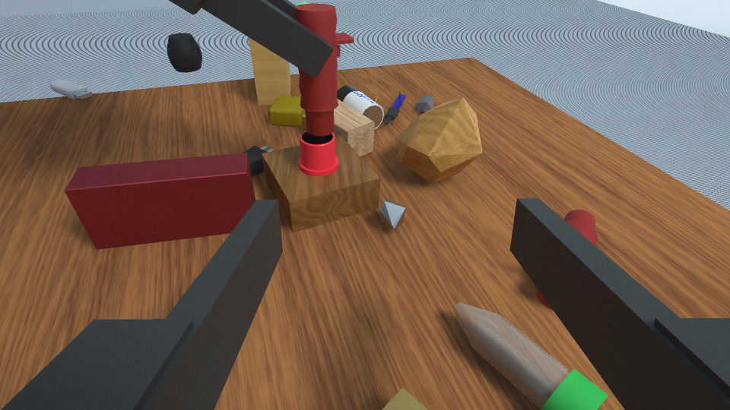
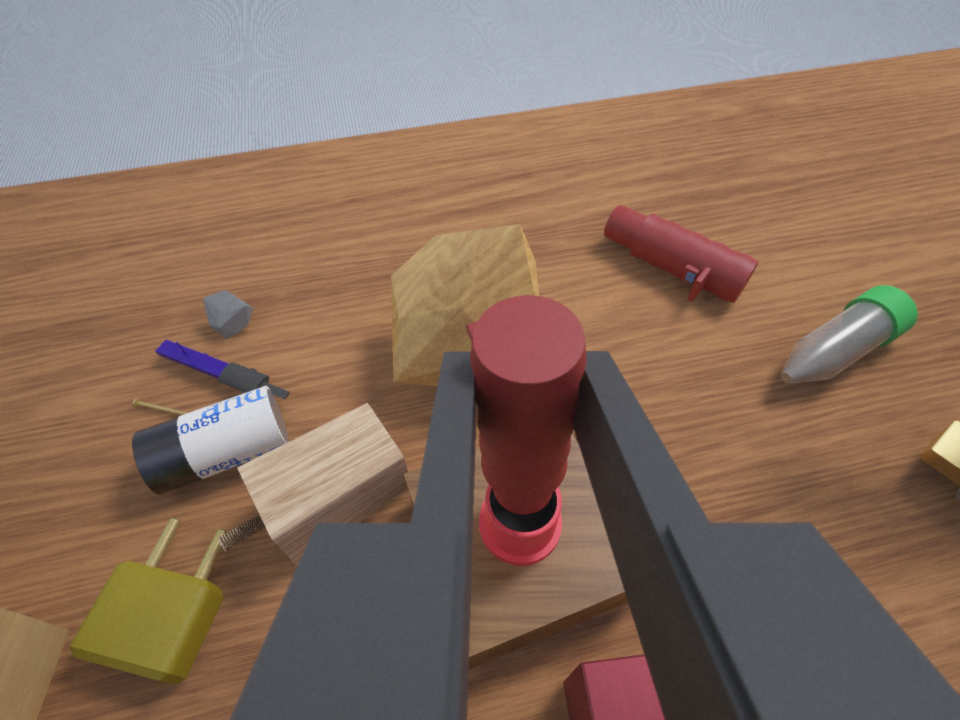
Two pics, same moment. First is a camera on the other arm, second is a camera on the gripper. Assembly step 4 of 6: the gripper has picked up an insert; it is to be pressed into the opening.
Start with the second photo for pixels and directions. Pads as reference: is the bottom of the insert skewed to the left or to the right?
Right
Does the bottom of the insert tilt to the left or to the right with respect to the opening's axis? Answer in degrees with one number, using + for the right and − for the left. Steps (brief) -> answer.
Bottom at [522, 486]
50 mm back along its center line: [526, 397]
If it were straight, that would be at [534, 398]
The difference has a component of 7.8 px to the left
At about 4.43 px/mm, that's 7.8 / 4.43 = 1.8 mm
Its upper end leans asin(1.8 / 50) = 2° that way, so its bottom points to the right
Answer: 2
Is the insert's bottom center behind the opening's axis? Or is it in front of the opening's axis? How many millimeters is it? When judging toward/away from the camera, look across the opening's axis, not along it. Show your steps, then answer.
The second photo: bottom at [522, 486], opening at [523, 498]
The first photo: bottom at [320, 130], opening at [317, 136]
Let g be the gap along the axis, d the offset away from the second photo's camera, and s the offset to the right in the second photo
s ≈ -0.6 mm
In the second photo it looks 3.6 mm out along the axis: 0.37 g + 0.93 d = 3.6
In the first photo it looks 3.9 mm out along the axis: 0.88 g - 0.08 d - 0.47 s = 3.9
Solving: g = 4.3 mm, d = 2.2 mm
Answer: Behind, 2.2 mm
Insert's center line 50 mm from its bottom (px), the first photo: [317, 50]
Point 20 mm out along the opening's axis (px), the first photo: [315, 108]
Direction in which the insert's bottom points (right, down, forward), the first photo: [-0.03, 0.80, 0.59]
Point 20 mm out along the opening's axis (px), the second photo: [527, 471]
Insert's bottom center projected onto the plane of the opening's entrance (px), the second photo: [522, 492]
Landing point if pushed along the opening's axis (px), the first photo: [320, 136]
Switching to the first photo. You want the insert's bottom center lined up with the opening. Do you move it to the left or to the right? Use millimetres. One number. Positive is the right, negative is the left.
-2.2
